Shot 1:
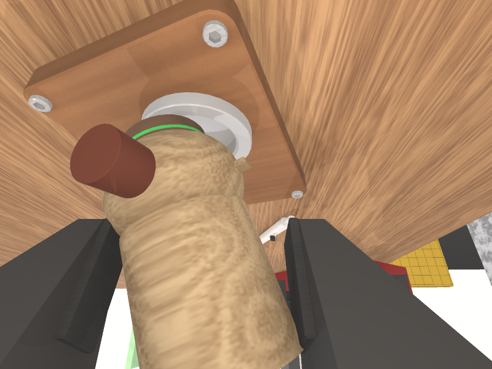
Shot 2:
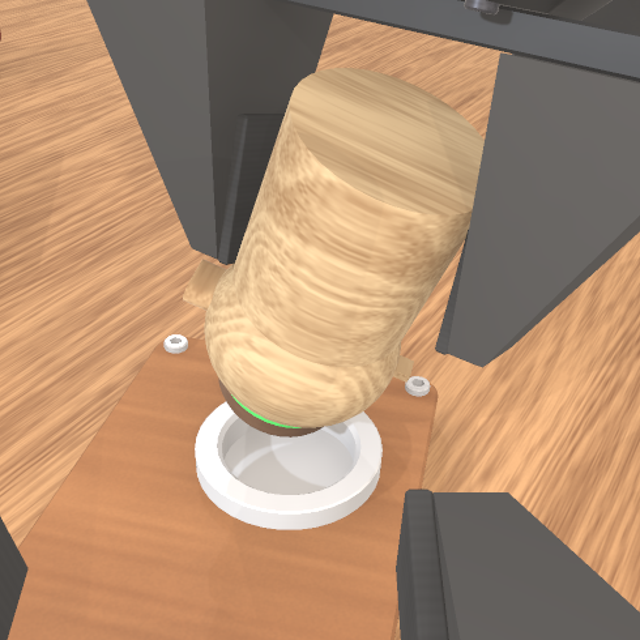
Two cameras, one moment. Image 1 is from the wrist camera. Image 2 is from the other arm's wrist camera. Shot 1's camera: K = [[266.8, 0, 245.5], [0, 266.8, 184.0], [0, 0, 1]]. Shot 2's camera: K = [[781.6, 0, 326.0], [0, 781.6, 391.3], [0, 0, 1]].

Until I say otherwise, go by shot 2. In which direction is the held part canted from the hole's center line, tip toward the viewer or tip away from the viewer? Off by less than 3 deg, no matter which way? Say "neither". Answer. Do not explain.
Away
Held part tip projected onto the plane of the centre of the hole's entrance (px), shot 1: (166, 130)
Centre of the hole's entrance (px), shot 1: (196, 144)
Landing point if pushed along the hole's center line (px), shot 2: (278, 406)
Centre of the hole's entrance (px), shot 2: (289, 442)

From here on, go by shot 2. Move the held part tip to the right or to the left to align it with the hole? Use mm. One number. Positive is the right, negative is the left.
3

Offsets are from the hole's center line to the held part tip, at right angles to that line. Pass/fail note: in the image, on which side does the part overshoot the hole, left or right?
Left
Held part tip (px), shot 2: (278, 387)

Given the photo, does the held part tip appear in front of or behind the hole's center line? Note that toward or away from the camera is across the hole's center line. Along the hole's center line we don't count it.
Behind
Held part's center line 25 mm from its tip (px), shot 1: (182, 208)
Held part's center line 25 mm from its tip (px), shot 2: (312, 315)
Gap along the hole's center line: 6 mm
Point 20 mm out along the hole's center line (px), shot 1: (191, 192)
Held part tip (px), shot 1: (163, 143)
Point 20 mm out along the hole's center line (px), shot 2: (290, 370)

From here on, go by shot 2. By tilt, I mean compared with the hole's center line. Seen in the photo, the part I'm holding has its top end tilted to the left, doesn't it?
No

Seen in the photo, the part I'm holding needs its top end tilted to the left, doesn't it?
Yes
